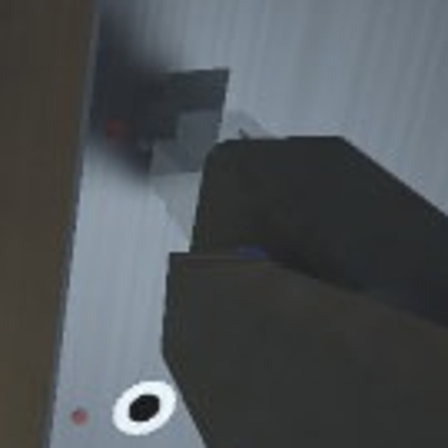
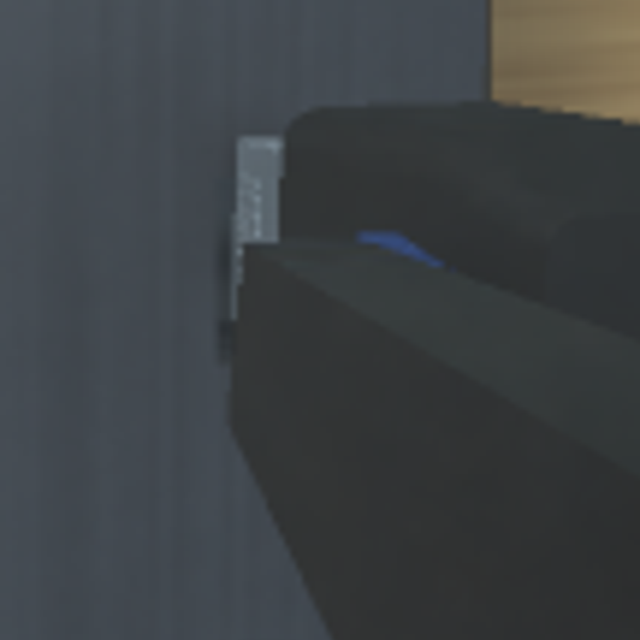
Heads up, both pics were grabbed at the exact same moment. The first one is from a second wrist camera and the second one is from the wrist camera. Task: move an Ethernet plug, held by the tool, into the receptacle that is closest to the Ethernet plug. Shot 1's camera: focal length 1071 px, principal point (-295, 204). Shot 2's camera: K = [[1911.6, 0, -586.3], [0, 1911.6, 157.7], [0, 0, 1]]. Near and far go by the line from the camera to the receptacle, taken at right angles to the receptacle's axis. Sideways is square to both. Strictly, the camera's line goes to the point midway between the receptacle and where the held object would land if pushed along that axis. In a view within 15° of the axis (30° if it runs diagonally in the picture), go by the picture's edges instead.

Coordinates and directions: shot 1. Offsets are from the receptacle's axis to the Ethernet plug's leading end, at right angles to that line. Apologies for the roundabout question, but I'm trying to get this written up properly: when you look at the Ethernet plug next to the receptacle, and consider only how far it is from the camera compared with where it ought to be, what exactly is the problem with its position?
It's too far from the camera
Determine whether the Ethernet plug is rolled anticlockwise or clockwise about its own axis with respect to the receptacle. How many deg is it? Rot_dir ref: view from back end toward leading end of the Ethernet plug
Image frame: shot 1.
0.0°
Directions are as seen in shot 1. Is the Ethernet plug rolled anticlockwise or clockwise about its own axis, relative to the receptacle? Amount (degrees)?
0.0°
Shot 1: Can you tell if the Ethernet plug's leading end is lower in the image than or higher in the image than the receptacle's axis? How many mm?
lower, 3 mm
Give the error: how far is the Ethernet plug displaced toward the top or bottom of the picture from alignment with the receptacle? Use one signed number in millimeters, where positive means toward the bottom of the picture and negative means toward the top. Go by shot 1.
+3 mm
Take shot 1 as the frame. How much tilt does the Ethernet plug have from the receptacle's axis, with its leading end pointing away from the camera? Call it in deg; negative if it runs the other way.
7.6
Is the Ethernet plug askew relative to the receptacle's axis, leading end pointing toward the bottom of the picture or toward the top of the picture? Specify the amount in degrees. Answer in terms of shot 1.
up, 5.2°
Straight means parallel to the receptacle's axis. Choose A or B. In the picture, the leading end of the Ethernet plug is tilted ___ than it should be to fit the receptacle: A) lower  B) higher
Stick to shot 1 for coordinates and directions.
B
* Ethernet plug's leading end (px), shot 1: (201, 160)
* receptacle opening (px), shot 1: (190, 122)
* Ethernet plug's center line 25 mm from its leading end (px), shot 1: (312, 273)
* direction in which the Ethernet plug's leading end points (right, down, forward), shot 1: [0.03, -0.44, 0.90]
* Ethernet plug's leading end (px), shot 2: (287, 230)
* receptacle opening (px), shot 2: (276, 272)
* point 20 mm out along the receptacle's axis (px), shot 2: (364, 333)
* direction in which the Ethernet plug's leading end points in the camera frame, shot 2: [0.04, -0.11, 0.99]
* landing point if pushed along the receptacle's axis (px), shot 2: (276, 223)
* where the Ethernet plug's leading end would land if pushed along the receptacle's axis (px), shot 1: (186, 149)
